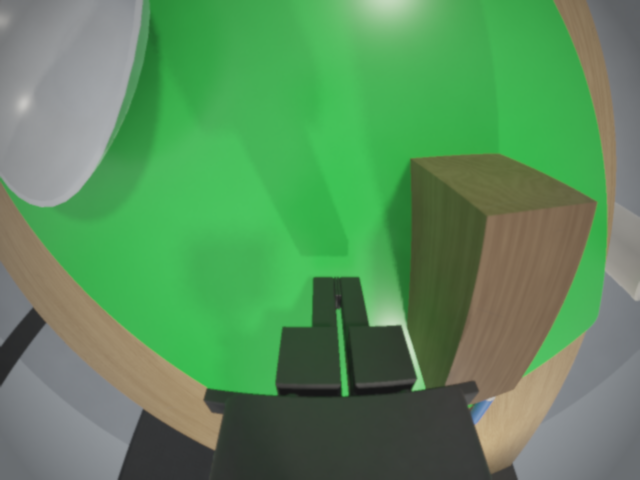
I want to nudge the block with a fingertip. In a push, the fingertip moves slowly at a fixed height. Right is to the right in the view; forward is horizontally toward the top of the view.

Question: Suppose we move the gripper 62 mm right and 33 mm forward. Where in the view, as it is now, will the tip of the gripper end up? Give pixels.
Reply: [459, 226]

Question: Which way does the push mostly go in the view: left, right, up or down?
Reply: right

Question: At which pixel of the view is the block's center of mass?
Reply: [478, 288]

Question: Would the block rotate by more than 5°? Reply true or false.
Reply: true

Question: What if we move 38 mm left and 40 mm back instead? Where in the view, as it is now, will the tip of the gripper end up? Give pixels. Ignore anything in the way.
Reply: [271, 333]
